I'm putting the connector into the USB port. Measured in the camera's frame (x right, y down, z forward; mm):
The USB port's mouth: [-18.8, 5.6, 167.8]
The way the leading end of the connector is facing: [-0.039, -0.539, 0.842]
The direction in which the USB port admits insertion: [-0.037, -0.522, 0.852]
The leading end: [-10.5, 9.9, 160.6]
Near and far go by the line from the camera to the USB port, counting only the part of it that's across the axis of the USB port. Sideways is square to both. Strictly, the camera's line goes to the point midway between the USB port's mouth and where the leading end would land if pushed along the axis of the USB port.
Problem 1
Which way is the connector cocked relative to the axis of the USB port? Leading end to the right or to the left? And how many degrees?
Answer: 0 degrees

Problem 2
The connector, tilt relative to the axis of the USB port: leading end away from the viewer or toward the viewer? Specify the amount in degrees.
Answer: 1 degree toward

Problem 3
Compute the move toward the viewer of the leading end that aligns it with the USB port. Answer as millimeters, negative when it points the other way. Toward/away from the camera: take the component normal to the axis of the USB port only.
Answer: -1

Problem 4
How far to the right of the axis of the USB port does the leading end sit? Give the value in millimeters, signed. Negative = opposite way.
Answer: 8
